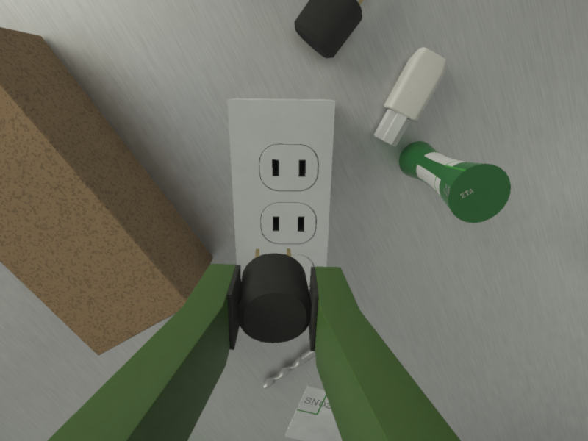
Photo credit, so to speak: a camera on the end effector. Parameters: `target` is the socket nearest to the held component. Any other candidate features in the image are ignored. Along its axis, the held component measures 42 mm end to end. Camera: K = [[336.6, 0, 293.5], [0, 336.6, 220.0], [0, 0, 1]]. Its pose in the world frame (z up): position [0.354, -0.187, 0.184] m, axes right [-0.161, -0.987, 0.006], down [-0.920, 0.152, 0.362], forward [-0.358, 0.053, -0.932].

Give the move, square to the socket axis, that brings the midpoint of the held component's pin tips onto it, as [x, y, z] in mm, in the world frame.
[-0.5, -6.2, 0.0]
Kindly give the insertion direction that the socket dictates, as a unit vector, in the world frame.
[0.00, 0.00, -1.00]
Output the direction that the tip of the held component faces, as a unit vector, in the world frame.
[0.01, 0.07, -1.00]
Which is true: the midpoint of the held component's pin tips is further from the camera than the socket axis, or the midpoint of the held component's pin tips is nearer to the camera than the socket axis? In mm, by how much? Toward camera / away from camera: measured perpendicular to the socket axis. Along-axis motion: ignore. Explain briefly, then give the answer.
Tip at (273,255), socket at (288,223)
Gap along the axis ≈ 33.5 mm
Pushed straight in, it lands at (276,224)
Its miss has a component of 1.8 px further from the camera
Scale that way ≈ 1.82 px/mm
Offset = 1.8 / 1.82 = 1.0 mm
So: further, 1.0 mm
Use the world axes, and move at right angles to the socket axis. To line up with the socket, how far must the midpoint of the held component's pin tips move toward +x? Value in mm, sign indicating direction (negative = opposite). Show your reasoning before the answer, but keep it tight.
Move to the right ≈ 6.1 mm, along [-0.24, -0.97, 0.00]
Move further from the camera ≈ -1.0 mm, along [-0.97, 0.24, 0.00]
x: 6.1 × -0.24 + -1.0 × -0.97 = -0.5 mm
So: -0.5
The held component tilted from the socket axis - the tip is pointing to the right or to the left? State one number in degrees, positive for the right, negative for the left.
-4
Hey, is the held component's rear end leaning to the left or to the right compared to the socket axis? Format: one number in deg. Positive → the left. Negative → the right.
-4
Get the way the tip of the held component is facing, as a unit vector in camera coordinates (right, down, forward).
[-0.07, -0.36, 0.93]
